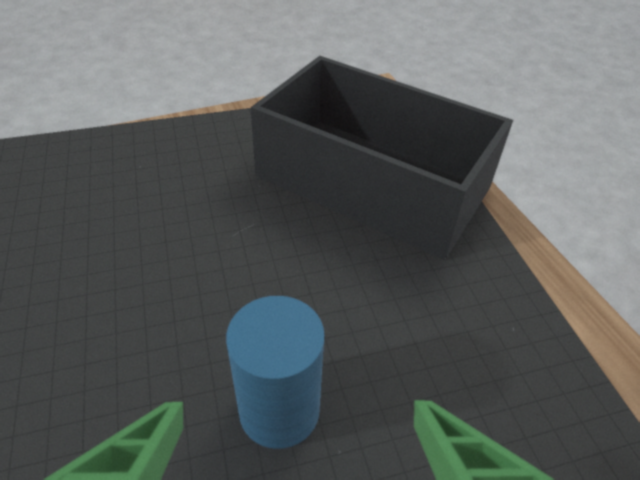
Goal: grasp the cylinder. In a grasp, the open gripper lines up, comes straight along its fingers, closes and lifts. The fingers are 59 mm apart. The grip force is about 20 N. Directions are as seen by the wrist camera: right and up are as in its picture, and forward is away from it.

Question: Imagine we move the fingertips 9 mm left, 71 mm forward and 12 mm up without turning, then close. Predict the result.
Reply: It's held firmly, and lifts cleanly.

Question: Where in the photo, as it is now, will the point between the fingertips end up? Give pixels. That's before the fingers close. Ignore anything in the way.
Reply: (284, 324)

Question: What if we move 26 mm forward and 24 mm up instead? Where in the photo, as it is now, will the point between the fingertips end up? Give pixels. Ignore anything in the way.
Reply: (302, 306)

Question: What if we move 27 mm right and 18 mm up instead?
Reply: (404, 342)

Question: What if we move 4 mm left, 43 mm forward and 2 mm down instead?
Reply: (293, 377)

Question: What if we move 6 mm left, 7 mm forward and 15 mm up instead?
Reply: (277, 349)
